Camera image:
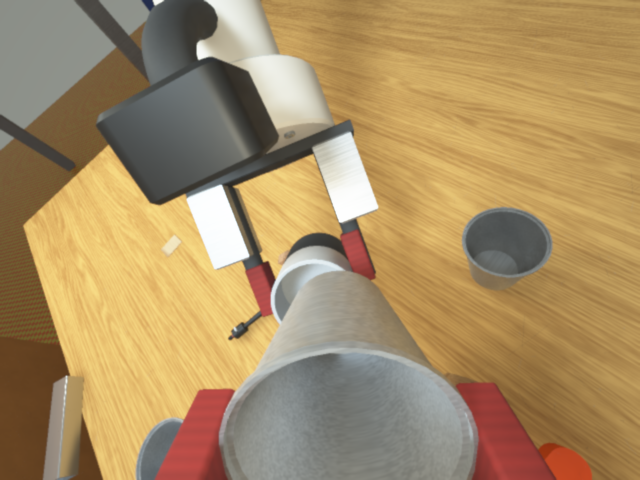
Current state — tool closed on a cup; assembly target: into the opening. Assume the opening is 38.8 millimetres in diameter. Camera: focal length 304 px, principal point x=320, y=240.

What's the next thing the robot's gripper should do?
Tilt the cup's back end 3° towards the camera, pivoting on its leading end. Move the cup 10 mm left and 8 mm away from the camera. Then guide it straight in.

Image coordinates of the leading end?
x=339, y=314

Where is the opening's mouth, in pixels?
x=315, y=302

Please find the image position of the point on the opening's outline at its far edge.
x=314, y=338

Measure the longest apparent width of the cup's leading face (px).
95

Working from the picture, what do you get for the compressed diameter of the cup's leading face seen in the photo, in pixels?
83

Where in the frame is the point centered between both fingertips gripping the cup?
x=344, y=407

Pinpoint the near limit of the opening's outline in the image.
x=315, y=263

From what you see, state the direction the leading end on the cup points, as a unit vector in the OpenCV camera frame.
[0.03, -0.30, 0.95]

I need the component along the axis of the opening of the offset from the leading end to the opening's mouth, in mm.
25

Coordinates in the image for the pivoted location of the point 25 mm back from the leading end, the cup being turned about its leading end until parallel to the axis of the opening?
x=341, y=354

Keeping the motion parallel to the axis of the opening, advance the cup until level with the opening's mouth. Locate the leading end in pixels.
x=337, y=288
